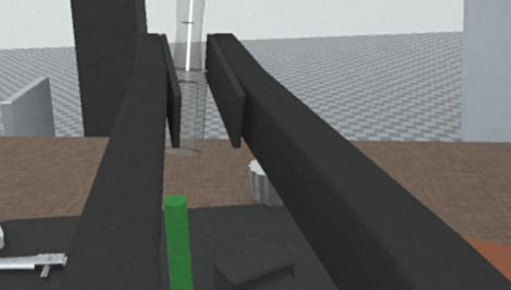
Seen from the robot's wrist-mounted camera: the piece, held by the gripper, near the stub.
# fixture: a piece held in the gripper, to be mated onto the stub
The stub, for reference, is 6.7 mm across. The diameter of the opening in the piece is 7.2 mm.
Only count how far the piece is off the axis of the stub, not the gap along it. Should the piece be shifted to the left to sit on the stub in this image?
Yes

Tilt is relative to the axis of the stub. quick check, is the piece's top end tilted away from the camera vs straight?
yes

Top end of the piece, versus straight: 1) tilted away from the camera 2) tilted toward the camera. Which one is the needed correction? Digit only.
2

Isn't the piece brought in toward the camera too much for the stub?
No

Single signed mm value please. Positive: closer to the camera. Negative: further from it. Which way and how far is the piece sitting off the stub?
-3.6

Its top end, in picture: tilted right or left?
right

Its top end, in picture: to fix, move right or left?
left

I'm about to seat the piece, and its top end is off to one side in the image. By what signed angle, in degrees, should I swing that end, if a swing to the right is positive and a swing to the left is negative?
-8°
